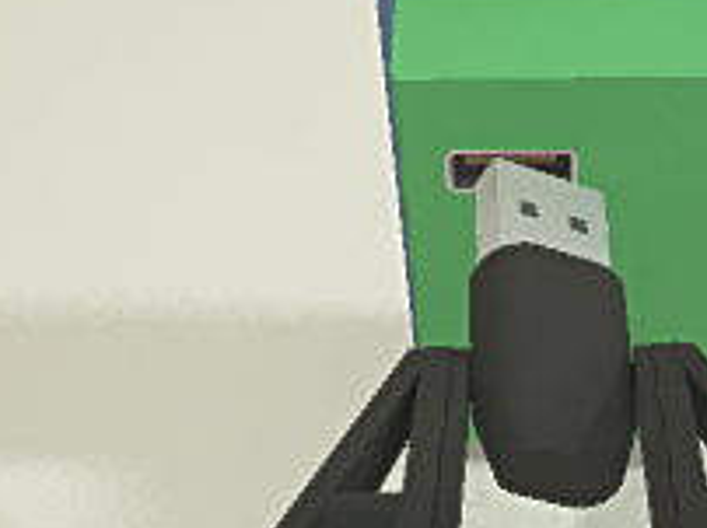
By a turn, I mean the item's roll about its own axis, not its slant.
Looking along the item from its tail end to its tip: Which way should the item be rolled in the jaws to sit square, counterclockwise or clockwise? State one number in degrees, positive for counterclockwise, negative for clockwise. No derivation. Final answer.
29
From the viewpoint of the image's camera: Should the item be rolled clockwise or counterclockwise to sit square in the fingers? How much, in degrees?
Counterclockwise, 29°
